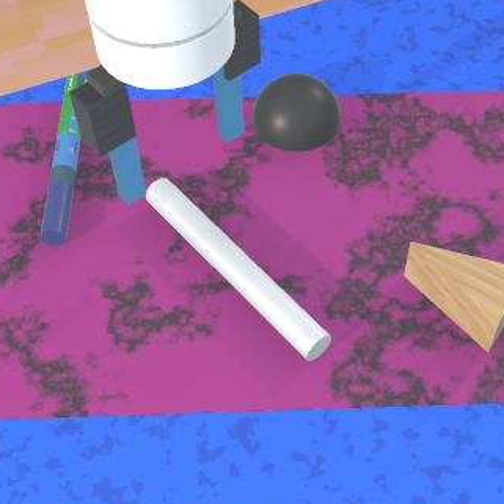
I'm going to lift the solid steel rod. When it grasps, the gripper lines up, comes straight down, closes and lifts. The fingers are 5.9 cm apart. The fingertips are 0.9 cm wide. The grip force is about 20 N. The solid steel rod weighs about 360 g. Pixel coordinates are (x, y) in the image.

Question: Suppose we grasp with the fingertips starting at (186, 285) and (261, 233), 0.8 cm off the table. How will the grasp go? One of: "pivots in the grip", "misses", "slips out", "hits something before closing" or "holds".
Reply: holds
